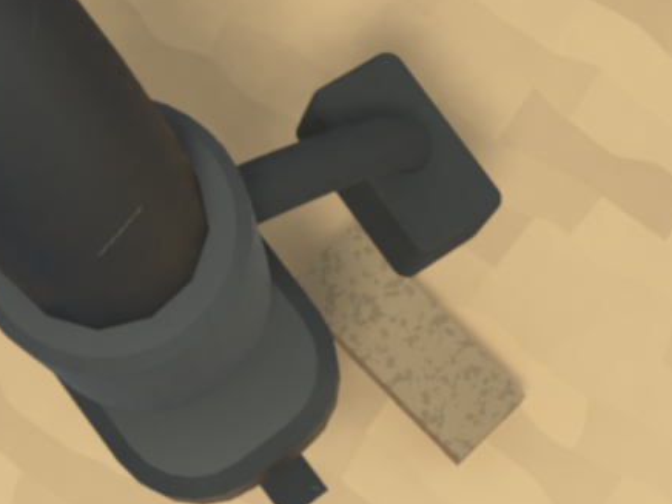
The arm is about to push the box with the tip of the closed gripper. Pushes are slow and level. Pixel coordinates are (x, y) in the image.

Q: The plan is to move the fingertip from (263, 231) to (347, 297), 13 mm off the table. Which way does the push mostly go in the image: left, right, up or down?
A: right

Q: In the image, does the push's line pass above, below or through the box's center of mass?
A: Through it

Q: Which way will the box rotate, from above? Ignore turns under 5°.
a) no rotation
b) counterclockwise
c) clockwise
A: a
